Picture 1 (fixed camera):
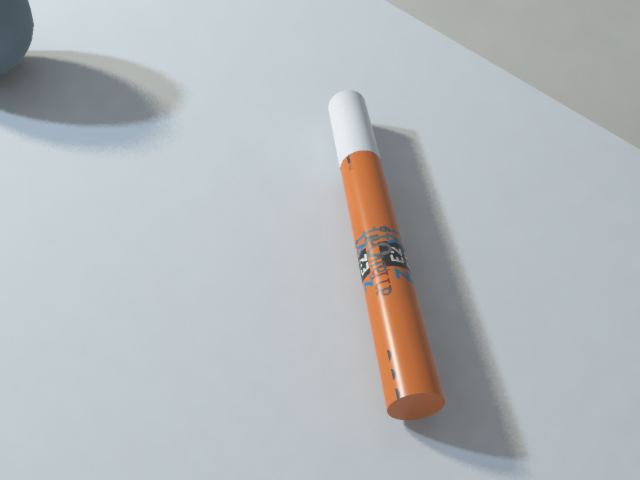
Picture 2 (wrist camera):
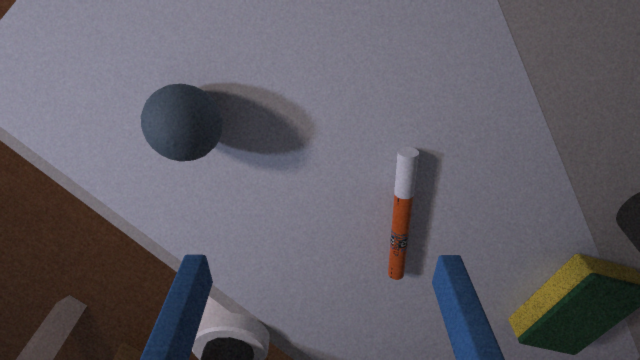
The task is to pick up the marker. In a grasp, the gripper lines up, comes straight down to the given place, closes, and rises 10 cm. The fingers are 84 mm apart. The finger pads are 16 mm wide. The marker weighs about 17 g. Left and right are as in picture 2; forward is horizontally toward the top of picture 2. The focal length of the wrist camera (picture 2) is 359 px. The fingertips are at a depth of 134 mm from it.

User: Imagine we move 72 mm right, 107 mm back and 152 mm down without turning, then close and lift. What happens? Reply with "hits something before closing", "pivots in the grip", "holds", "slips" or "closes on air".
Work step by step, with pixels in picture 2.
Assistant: Open fingertips: (355, 220) and (449, 220)
Their height above the table: 8 mm
Way in: clear.
The fingers overlap it by 8 mm from their tips.
Width at the pads: 16 mm
Once gripped, the pads press on it about 5° from head-on.
Weight: about 17 g
Center of mass: (401, 220), 1 mm horizontally from the middle of where it's gripped
The pads can hold that.
Answer: holds
